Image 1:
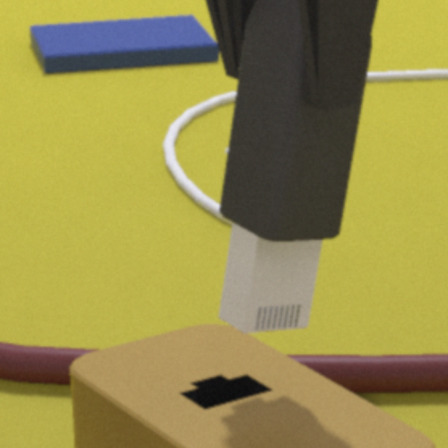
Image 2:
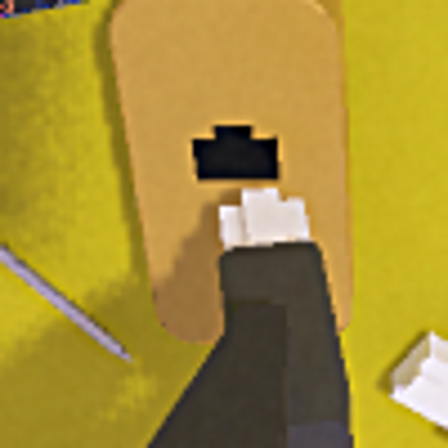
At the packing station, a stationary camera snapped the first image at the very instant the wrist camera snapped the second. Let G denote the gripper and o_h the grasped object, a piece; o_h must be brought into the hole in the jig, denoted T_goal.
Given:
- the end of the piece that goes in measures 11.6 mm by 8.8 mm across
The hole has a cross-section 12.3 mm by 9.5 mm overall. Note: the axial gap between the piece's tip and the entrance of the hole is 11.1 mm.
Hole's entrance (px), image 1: x=226, y=391
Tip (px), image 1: x=263, y=323
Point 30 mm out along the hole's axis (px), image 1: x=223, y=201
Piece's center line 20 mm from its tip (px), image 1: x=283, y=192
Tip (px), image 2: x=262, y=221
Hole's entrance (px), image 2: x=236, y=160
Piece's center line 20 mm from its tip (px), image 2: x=276, y=308
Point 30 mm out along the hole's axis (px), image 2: x=214, y=279
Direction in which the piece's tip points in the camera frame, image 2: [-0.21, -0.64, 0.74]
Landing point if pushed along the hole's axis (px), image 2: x=268, y=180
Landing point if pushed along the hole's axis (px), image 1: x=263, y=392

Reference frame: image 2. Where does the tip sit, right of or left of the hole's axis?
Right

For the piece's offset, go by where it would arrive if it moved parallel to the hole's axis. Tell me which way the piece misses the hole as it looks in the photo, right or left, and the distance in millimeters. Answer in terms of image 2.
Right, 5.1 millimeters

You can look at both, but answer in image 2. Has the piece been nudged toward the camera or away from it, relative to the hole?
Away from it

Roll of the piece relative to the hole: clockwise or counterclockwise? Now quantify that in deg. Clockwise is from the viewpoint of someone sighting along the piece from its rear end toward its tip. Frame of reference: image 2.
0°

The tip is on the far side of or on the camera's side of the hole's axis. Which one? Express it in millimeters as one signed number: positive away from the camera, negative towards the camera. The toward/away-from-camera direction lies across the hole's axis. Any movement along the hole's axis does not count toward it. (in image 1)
-0.5
